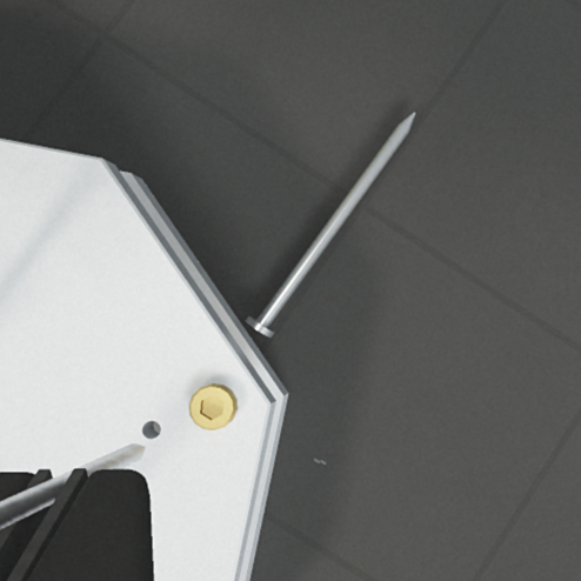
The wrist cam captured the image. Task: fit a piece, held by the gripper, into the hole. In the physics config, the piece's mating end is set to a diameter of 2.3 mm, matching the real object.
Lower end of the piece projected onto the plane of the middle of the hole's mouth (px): (182, 429)
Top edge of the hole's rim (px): (151, 420)
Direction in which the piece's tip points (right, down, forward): [-0.03, 0.04, 1.00]
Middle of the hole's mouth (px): (151, 429)
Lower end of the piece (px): (144, 447)
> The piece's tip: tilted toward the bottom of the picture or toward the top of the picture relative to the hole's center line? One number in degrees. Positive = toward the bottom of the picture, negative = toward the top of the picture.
-2.8
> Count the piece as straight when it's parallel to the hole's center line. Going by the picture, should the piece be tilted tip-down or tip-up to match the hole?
tip-down
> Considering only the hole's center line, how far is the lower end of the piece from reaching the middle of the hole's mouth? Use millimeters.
Hard to tell when looking along the axis: probably 15 to 32 mm. A look from the side would settle it.
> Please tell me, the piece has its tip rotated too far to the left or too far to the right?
Too far to the right.
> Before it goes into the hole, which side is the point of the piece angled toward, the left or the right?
It's angled toward the right.
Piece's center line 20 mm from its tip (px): (72, 481)
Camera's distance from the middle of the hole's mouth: 15.8 cm
